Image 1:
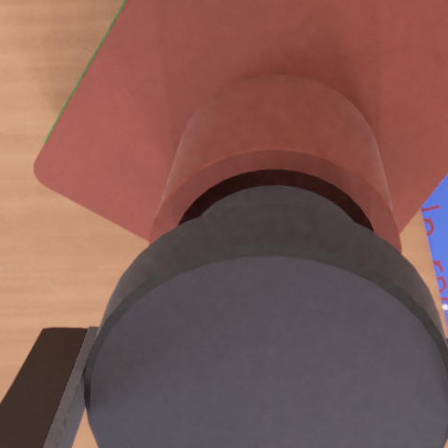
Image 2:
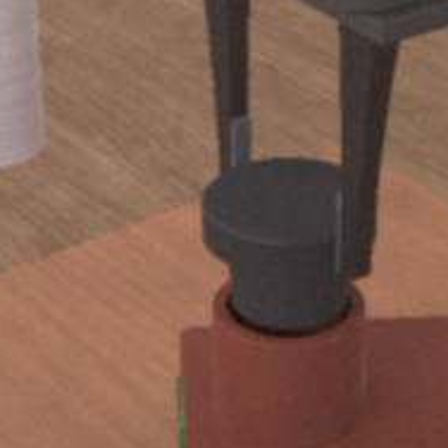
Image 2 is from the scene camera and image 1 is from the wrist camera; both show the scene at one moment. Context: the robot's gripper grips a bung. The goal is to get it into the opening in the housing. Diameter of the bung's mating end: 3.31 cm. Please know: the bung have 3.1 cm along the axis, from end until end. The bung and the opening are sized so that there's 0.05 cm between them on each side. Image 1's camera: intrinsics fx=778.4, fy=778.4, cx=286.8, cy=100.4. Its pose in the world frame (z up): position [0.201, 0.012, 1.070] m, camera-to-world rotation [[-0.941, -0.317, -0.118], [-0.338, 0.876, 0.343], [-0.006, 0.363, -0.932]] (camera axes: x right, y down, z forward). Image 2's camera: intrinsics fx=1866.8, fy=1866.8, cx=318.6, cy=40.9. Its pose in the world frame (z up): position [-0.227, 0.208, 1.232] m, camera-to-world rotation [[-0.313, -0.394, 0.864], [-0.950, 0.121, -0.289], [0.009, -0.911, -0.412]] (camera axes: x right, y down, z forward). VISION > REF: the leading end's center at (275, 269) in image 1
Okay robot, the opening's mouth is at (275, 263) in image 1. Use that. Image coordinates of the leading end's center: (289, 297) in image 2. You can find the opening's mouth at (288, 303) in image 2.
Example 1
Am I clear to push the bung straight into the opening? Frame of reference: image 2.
Yes. It's lined up and straight, so slide it straight in.
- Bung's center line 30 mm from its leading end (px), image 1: (270, 406)
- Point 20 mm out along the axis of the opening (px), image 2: (289, 238)
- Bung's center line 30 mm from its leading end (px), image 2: (289, 199)
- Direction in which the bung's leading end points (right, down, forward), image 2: [-0.01, 0.91, 0.41]
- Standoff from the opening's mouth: 1.8 mm
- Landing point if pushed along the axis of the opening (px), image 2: (288, 303)
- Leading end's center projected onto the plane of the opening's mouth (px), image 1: (275, 263)
